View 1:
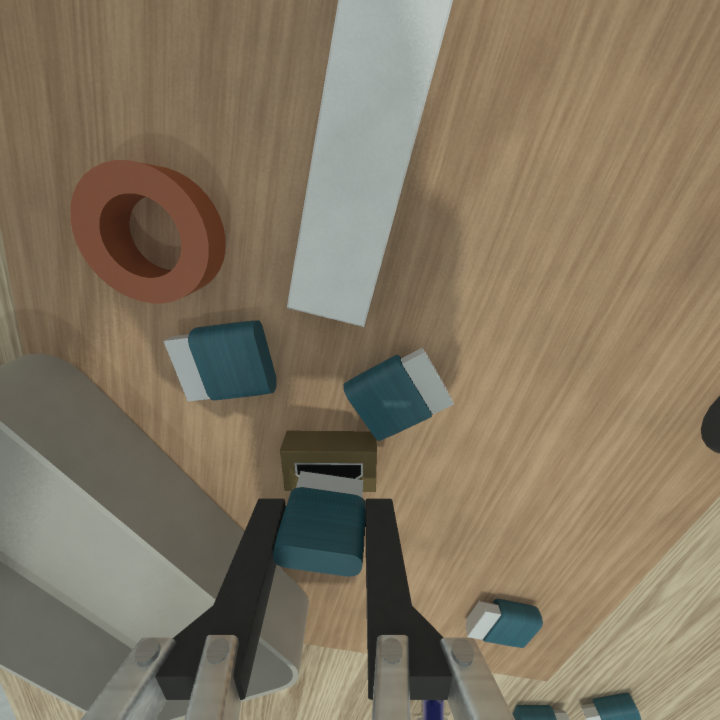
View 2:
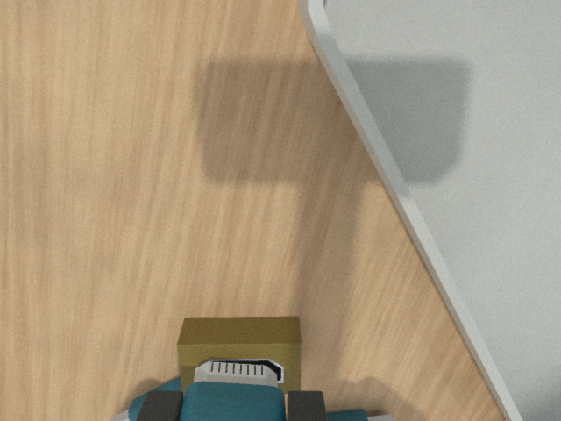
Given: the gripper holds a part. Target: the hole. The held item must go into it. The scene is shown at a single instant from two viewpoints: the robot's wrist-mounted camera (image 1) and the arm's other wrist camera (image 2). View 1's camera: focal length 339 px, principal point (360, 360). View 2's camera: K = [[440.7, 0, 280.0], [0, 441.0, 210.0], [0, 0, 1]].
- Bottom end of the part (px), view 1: (331, 482)
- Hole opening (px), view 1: (329, 472)
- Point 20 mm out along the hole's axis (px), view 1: (323, 517)
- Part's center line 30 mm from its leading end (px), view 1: (317, 559)
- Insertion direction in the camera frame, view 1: [0.02, -0.41, 0.91]
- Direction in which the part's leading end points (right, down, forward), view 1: [0.05, -0.42, 0.91]
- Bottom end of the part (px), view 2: (236, 372)
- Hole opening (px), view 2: (240, 371)
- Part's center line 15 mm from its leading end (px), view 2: (234, 416)
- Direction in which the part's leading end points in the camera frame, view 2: [-0.05, -0.41, 0.91]
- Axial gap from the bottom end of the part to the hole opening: 2.7 mm
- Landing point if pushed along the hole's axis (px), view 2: (237, 365)
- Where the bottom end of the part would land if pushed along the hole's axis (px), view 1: (331, 477)
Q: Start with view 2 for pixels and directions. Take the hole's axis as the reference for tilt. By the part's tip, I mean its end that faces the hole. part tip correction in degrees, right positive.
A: 2
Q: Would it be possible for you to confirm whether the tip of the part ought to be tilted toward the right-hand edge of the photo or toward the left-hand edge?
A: It ought to be tilted toward the right-hand edge.
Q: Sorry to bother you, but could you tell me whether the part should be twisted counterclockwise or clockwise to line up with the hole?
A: Counterclockwise
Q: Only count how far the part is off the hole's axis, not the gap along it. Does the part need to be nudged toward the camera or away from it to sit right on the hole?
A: Away from it
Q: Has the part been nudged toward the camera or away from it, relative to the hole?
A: Toward it
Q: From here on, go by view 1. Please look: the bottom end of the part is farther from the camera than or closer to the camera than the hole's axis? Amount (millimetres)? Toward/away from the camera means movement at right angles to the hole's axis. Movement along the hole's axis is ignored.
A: Farther, 2.0 mm
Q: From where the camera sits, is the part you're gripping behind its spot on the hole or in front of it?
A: Behind
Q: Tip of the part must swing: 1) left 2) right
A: 1
